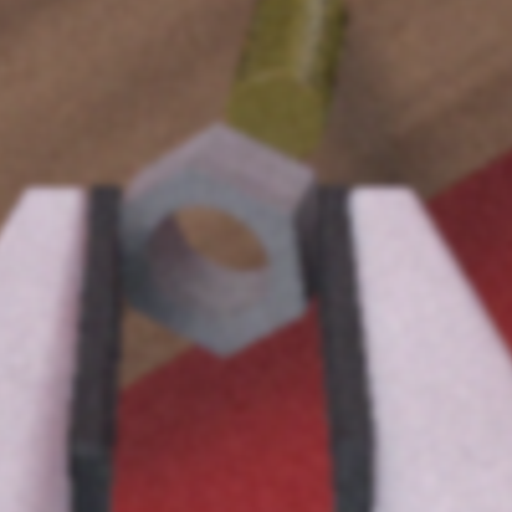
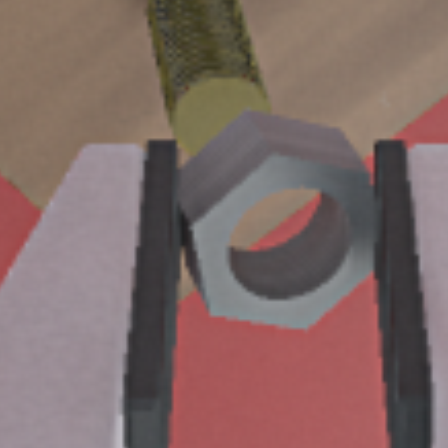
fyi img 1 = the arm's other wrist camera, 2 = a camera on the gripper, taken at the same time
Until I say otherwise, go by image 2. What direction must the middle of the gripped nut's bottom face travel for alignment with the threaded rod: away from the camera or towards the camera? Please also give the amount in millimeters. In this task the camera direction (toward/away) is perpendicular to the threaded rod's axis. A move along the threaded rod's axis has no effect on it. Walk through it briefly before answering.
Image 2: leading end at (261, 196), threaded rod at (221, 119)
Image 1: leading end at (236, 216), threaded rod at (275, 121)
Let g be the gap along the axis, d the offset away from image 2's camera, and s the offset to the right in image 2
s ≈ 1.5 mm
In image 2 it looks 5.9 mm out along the axis: 0.49 g + 0.87 d - 0.01 s = 5.9
In image 1 it looks 7.2 mm out along the axis: 0.46 g - 0.81 d + 0.35 s = 7.2
Solving: g = 13.3 mm, d = -0.7 mm
Answer: Away, 0.7 mm

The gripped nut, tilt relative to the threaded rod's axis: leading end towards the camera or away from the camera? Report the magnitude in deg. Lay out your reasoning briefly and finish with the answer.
Leading end at (261, 196)
10 mm back along its center line: (304, 268)
If it were straight, that would be at (281, 271)
The difference has a component of 4.3 px away from the camera
At about 12.44 px/mm, that's 4.3 / 12.44 = 0.3 mm
Its rear end leans asin(0.3 / 10) = 2° that way, so its leading end points towards the camera
Answer: Towards, 2 degrees

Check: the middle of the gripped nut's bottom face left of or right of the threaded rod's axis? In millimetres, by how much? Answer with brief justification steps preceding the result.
Leading end at (261, 196), threaded rod at (221, 119)
Gap along the axis ≈ 13.2 mm
Pushed straight on, it lands at (238, 108)
Its miss has a component of 19.2 px right
Scale that way ≈ 13.17 px/mm
Offset = 19.2 / 13.17 = 1.5 mm
Answer: Right, 1.5 mm

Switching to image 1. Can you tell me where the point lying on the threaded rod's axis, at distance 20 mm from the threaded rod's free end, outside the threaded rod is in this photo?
(242, 255)

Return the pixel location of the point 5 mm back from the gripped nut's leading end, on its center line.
(215, 250)

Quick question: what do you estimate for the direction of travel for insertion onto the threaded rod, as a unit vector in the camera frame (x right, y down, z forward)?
[0.08, -0.57, 0.82]

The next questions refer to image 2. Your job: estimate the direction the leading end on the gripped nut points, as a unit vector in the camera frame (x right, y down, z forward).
[-0.34, -0.55, 0.76]

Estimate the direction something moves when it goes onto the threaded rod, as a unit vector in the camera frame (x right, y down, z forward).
[-0.19, -0.57, 0.80]

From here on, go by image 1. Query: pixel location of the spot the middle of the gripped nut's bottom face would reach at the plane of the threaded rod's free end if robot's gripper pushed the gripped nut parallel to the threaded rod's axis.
(257, 130)
